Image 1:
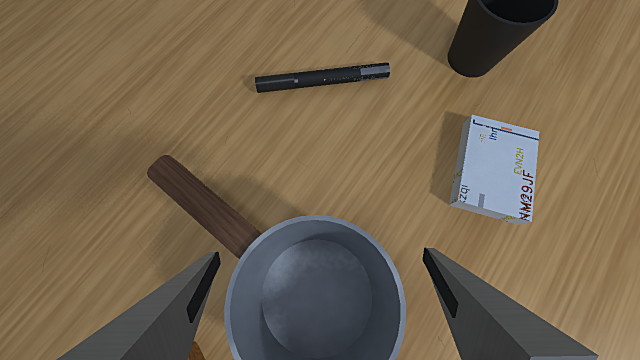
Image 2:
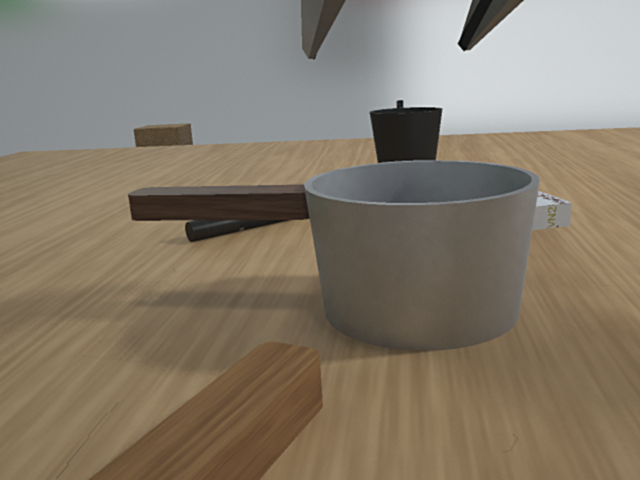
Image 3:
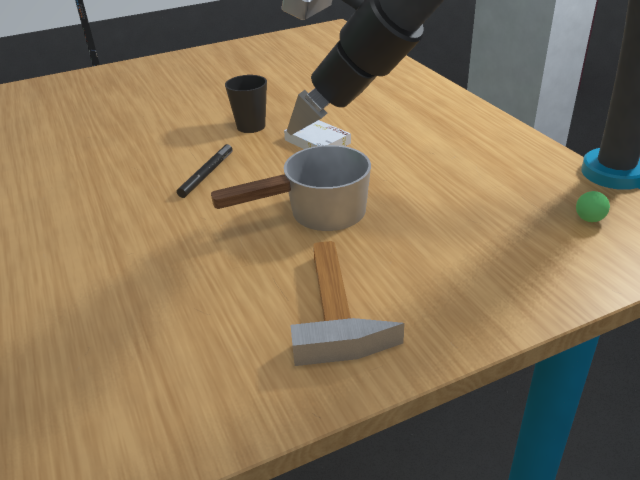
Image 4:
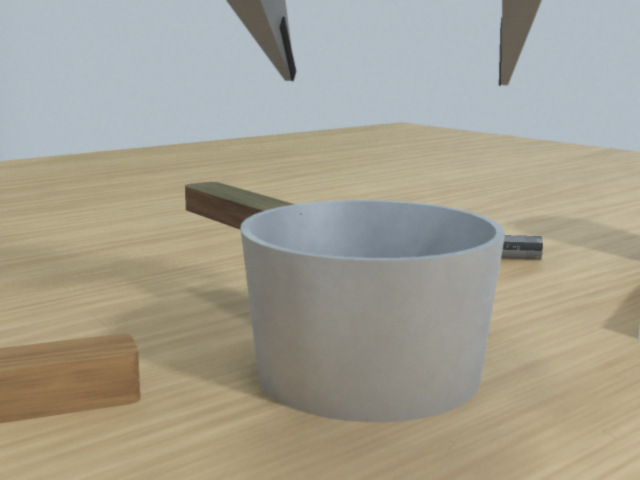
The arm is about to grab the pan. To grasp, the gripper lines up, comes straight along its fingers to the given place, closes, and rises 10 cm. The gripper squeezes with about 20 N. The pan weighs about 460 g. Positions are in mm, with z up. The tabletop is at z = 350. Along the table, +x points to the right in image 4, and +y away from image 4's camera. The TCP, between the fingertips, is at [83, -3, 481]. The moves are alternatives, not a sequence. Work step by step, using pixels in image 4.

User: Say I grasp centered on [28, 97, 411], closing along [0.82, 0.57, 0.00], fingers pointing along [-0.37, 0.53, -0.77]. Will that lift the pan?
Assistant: Open fingertips: [212, 199] and [346, 182]
Their height above the table: 61 mm
Way in: a finger hits the pan at [217, 194].
Answer: No.

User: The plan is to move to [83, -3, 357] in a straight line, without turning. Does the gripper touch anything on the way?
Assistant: Path of the gripper's tip: [394, 78] to [387, 339]
Height above the table: 131 mm to 7 mm
After 60 mm, a finger hits the pan at [491, 220].
Answer: Yes.

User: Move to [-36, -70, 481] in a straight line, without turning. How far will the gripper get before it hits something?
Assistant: Path of the gripper's tip: [394, 78] to [90, 88]
Height above the table: 131 mm to 131 mm
Nothing is in the way.
Answer: All the way
